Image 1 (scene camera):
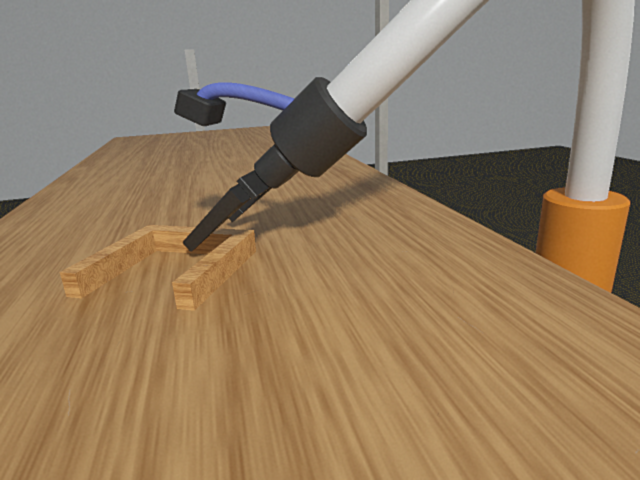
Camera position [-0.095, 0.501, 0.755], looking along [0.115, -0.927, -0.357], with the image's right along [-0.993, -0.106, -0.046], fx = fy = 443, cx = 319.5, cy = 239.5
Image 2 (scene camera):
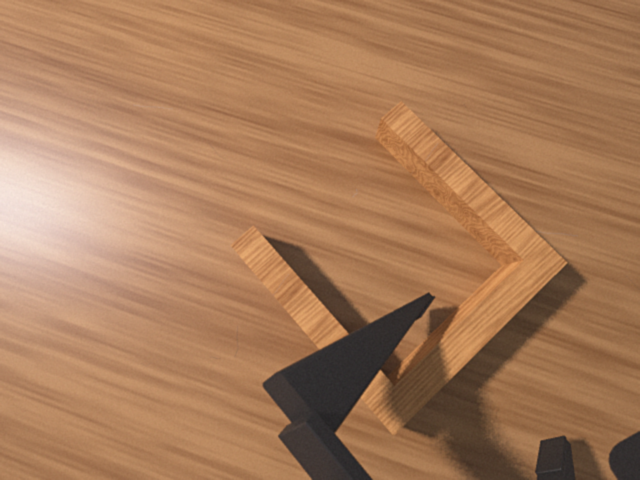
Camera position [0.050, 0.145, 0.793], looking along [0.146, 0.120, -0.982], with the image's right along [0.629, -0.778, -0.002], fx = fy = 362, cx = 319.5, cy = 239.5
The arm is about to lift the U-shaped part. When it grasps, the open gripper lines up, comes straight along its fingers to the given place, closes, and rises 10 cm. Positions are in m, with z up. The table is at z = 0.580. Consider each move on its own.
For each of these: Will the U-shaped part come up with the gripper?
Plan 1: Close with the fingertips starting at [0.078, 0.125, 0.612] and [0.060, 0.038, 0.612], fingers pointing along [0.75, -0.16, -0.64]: No
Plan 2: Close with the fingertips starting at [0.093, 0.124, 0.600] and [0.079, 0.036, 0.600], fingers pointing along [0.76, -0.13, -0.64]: Yes
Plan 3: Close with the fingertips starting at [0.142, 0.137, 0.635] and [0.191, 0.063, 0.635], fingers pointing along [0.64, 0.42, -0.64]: No
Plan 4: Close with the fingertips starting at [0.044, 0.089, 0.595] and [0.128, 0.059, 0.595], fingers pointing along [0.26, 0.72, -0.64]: No
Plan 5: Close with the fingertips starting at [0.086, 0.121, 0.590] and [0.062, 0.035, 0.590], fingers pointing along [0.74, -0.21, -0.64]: Yes
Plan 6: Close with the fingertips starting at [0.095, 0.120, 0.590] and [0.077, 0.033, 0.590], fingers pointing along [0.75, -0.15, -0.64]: Yes
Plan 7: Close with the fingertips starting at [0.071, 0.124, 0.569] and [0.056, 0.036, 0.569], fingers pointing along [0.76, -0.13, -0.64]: No
